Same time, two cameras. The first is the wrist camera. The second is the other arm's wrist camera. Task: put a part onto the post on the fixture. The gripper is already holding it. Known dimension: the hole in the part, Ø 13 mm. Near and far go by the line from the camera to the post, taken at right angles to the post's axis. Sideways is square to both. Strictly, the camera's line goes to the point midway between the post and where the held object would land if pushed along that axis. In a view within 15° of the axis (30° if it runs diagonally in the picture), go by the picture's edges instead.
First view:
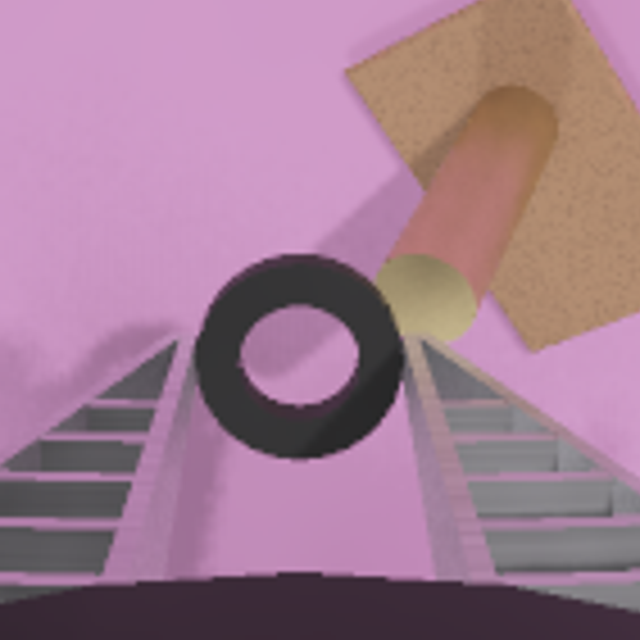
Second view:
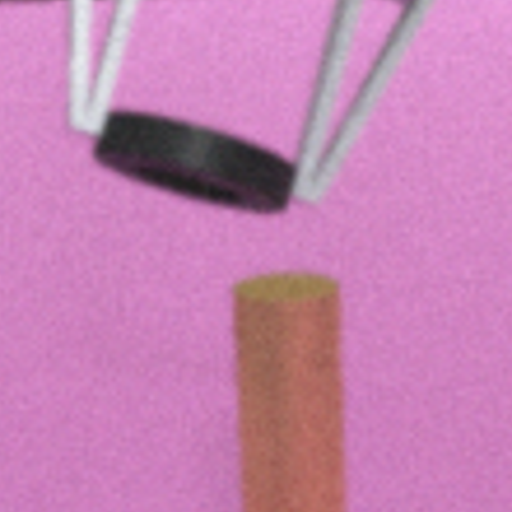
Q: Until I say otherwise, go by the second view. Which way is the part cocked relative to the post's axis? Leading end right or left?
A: Left

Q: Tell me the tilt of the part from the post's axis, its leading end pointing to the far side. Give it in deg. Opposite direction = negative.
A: -22

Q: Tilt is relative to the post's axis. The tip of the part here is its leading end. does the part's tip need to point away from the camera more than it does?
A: yes
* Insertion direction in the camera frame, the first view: [0.35, -0.44, 0.82]
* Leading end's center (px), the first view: (299, 350)
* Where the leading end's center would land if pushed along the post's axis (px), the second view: (194, 294)
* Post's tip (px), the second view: (286, 286)
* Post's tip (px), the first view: (423, 300)
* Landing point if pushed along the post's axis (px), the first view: (337, 290)
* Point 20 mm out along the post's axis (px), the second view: (279, 112)
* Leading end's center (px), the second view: (188, 184)

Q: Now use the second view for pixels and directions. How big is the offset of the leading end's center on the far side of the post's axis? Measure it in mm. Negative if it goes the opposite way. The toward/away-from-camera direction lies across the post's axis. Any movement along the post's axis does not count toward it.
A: -2
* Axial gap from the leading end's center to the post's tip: 13 mm
